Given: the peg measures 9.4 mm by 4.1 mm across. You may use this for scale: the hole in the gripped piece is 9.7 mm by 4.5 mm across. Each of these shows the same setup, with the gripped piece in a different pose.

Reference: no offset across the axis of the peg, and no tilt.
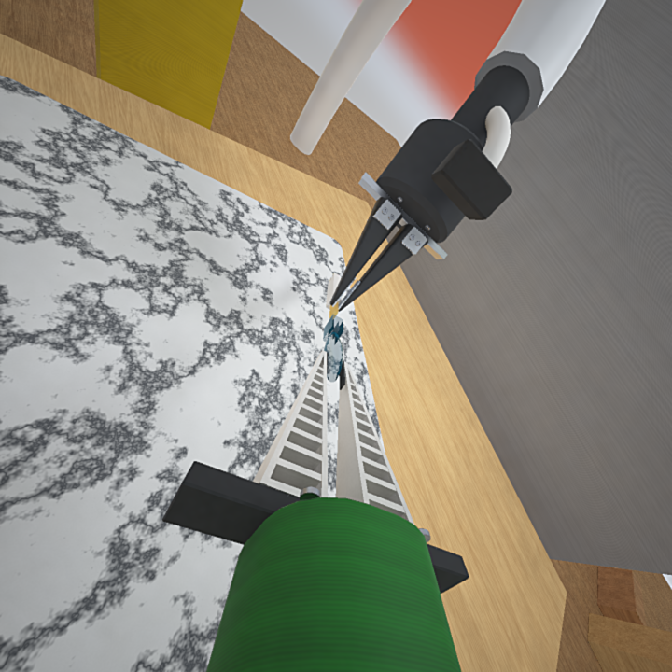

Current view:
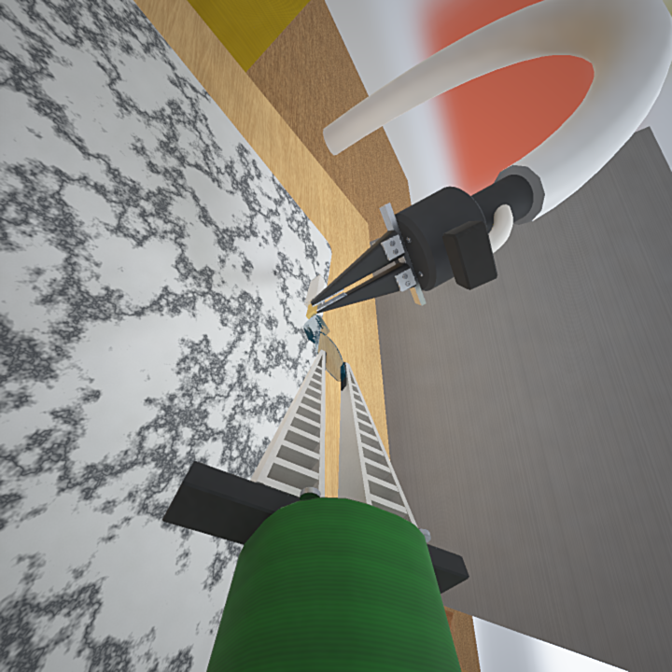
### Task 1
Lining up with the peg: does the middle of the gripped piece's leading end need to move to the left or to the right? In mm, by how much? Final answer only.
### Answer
3 mm left

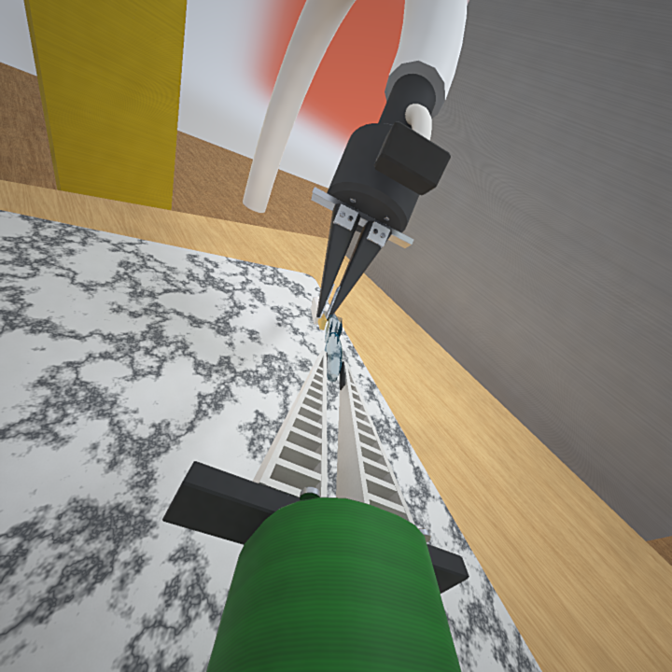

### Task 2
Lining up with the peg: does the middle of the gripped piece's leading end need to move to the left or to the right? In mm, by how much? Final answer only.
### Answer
8 mm left

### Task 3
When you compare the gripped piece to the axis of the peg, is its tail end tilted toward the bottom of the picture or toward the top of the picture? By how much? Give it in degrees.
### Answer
11° down

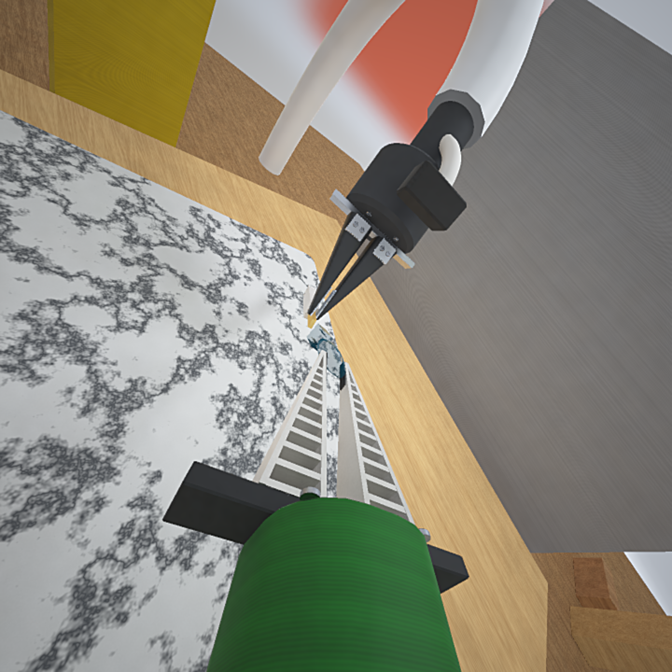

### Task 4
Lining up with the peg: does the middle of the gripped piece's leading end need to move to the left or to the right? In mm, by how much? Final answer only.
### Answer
3 mm left

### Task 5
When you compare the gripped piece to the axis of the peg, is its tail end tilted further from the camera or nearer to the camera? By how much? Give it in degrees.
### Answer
4° nearer

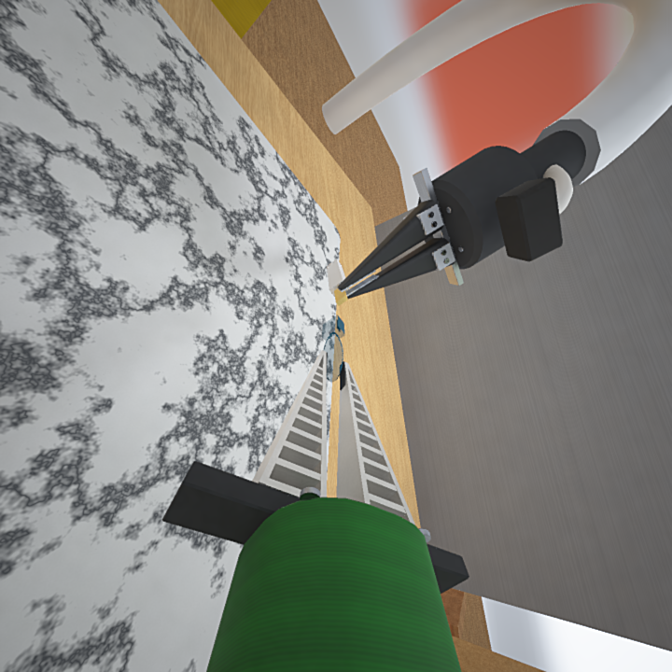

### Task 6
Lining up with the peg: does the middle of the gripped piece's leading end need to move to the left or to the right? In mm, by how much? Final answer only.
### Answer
10 mm right

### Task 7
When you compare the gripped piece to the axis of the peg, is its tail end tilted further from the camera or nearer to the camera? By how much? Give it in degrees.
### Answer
1° nearer

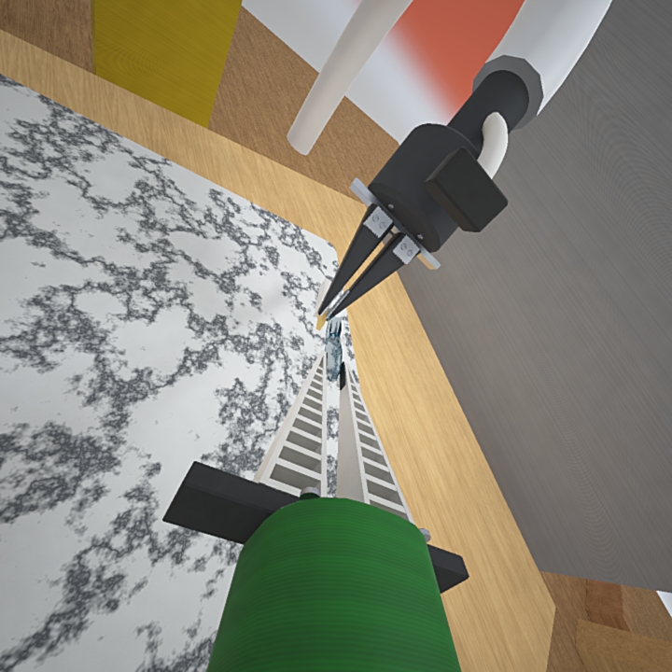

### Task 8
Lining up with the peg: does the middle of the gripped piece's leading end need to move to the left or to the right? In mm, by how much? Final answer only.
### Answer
11 mm left

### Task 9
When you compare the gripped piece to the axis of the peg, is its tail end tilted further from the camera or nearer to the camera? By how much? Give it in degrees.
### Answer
1° nearer

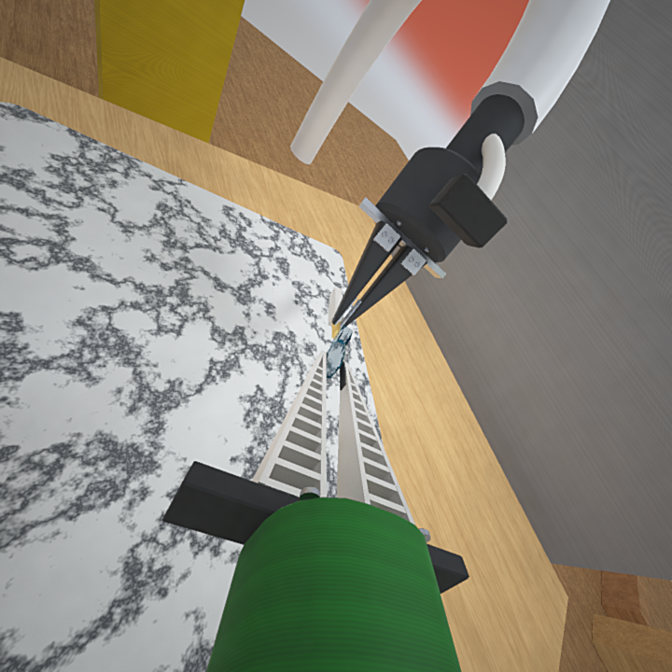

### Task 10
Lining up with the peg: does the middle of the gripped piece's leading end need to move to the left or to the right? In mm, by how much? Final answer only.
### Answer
7 mm left

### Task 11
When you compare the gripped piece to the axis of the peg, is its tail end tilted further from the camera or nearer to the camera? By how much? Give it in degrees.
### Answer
9° nearer

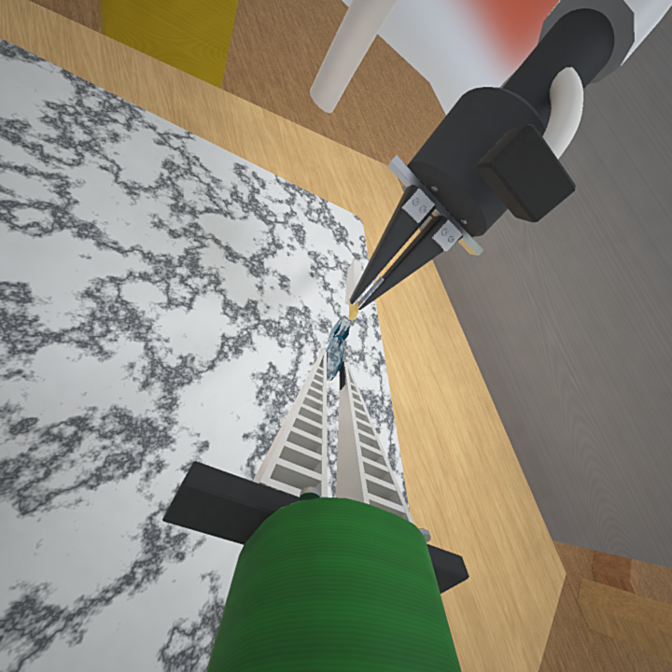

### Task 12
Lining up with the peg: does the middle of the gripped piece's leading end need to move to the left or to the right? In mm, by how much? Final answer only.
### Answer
11 mm right

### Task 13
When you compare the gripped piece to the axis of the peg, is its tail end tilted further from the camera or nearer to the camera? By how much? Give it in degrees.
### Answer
10° nearer
